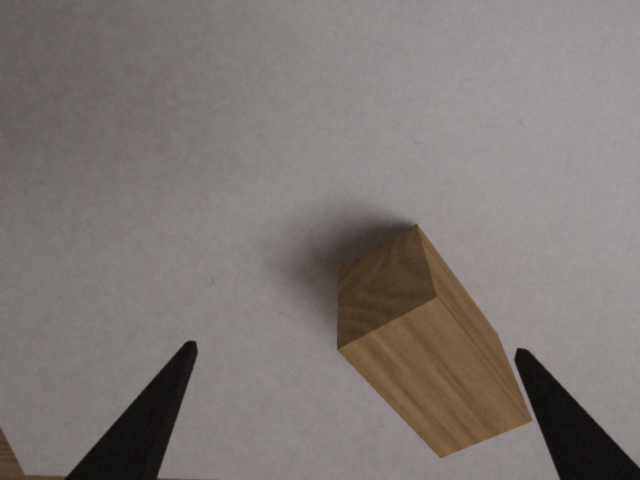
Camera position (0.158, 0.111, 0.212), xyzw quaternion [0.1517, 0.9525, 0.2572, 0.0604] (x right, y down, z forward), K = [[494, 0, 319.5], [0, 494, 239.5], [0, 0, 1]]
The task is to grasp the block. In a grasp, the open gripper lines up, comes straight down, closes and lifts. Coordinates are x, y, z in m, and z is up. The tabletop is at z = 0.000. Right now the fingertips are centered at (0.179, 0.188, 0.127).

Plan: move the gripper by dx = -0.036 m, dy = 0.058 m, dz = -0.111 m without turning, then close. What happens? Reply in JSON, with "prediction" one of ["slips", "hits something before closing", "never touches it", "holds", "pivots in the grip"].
{"prediction": "slips"}

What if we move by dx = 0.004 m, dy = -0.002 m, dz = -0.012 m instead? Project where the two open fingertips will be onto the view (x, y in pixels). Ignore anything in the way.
(191, 310) and (484, 316)

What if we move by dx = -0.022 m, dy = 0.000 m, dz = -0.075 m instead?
(305, 186) and (513, 188)
